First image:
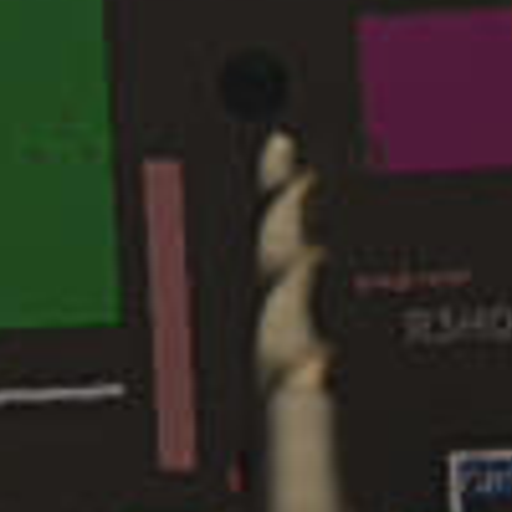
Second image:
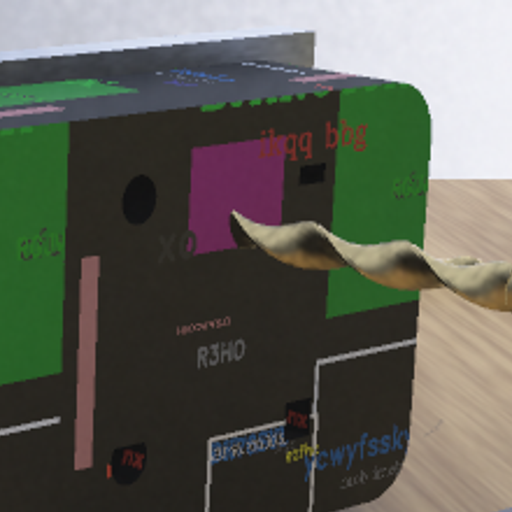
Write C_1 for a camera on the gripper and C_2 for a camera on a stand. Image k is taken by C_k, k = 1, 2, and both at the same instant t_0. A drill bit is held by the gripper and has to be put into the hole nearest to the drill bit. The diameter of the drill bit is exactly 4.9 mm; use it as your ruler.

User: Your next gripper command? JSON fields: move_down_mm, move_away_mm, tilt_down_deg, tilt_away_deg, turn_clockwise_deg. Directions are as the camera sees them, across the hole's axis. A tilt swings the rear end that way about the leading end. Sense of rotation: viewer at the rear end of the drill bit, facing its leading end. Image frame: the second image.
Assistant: {"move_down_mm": -0.9, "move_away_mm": -3.2, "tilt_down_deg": 0, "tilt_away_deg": -1, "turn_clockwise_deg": 0}
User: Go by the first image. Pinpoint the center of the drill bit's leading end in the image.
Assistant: [293, 165]
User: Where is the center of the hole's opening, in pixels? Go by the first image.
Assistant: [254, 85]
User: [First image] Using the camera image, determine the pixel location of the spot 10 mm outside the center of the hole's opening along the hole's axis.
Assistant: [250, 134]
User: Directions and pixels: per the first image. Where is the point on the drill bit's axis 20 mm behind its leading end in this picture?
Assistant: [296, 294]
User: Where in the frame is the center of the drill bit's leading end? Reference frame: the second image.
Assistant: [238, 230]
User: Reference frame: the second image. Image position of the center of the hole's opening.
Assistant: [139, 200]
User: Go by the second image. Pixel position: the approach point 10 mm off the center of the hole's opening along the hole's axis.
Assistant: [209, 214]
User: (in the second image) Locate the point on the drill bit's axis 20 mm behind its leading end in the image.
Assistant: [389, 262]
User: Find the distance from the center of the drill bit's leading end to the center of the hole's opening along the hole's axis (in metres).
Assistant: 0.0116 m
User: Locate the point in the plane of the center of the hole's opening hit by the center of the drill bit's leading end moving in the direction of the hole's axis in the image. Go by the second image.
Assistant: [157, 212]
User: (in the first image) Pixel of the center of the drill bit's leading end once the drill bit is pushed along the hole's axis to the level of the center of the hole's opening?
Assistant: [294, 106]
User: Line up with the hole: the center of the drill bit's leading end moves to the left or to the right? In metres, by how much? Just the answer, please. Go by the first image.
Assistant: left, 0.0030 m
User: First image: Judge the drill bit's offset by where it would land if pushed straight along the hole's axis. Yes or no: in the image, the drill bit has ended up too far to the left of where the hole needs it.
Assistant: No
